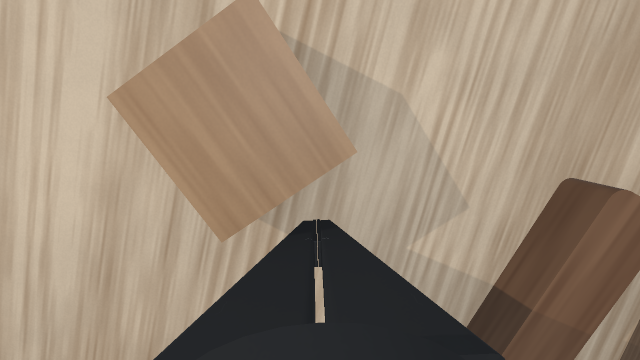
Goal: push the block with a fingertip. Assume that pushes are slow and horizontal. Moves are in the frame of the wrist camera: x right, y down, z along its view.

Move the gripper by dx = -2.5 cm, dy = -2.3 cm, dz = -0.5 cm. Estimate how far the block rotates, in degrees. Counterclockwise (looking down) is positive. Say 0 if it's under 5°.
-28
